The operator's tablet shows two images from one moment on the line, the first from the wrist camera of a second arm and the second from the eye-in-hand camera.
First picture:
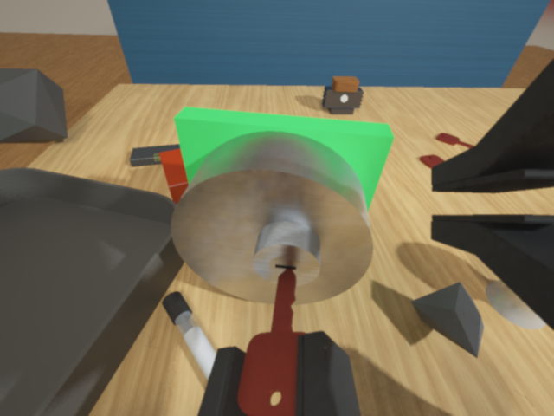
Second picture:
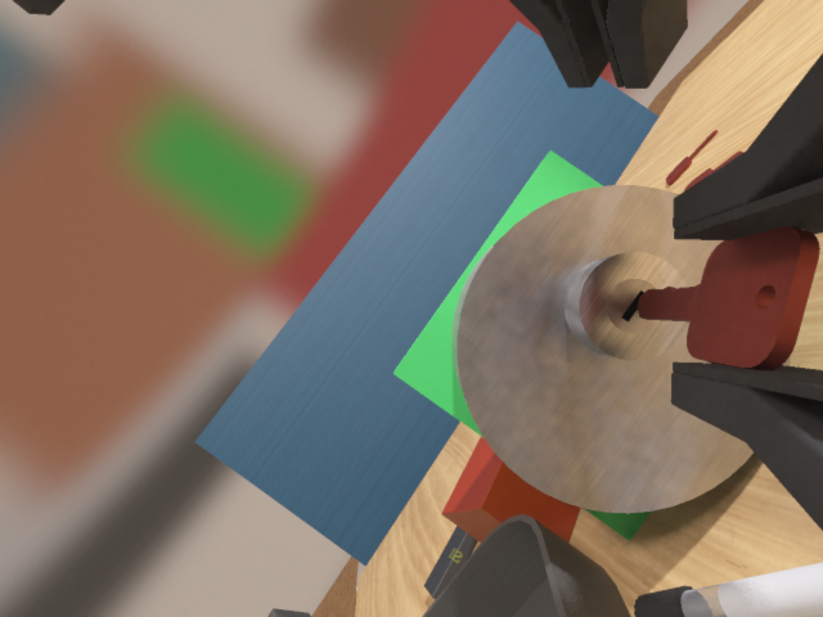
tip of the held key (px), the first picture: (289, 270)
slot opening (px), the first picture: (285, 267)
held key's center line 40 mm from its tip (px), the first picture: (277, 379)
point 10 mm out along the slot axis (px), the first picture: (283, 288)
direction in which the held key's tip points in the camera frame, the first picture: [0.12, -0.66, 0.74]
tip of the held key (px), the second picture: (641, 302)
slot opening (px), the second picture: (634, 306)
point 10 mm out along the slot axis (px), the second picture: (653, 306)
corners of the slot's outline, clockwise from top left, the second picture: (640, 289), (647, 294), (628, 322), (621, 317)
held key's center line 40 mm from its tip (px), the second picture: (752, 299)
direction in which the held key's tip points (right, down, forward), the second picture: [0.04, 0.00, 1.00]
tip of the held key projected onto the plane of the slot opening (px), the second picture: (640, 302)
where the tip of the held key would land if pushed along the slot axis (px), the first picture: (289, 268)

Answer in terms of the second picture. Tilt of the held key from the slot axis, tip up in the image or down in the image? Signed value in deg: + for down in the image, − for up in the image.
0

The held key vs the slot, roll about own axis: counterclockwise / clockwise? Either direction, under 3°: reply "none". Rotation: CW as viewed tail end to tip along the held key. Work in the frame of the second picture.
counterclockwise

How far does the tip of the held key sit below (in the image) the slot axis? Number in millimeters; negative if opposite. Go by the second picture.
-1

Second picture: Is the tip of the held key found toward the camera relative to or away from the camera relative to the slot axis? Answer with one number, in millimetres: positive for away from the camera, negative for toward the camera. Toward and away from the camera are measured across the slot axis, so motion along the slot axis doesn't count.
2

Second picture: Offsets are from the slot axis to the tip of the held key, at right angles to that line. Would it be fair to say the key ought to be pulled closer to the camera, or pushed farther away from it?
pulled

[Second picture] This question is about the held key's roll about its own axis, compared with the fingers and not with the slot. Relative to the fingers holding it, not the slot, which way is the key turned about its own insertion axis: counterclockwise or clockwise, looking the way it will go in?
Clockwise

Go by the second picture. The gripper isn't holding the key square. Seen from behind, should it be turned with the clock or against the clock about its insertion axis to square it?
It should be turned against the clock.

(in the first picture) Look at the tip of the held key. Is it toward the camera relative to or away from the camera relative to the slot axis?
away

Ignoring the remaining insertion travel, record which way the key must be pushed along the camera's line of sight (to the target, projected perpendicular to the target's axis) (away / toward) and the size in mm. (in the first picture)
Toward, 1 mm
